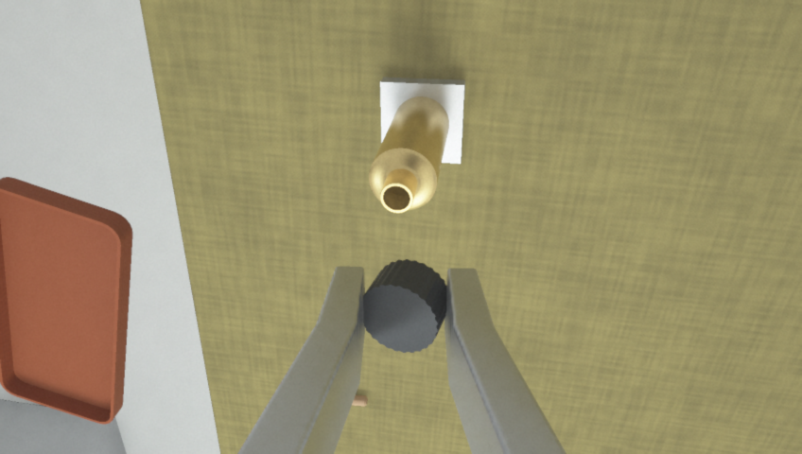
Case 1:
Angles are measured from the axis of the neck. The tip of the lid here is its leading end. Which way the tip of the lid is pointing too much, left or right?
It points too much to the right.

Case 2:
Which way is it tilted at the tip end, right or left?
right

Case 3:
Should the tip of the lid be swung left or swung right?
It should be swung left.

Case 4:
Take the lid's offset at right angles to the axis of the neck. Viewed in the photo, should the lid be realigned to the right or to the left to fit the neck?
Left

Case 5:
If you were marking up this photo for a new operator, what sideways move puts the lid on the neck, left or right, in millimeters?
Left, 13.7 mm

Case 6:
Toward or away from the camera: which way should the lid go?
Away from the camera
